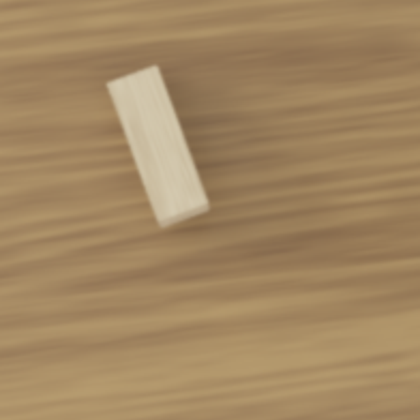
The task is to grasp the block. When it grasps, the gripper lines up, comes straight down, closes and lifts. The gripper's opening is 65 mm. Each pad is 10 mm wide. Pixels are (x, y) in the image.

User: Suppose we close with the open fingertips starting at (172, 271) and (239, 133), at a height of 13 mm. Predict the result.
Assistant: It slips out as the fingers close.
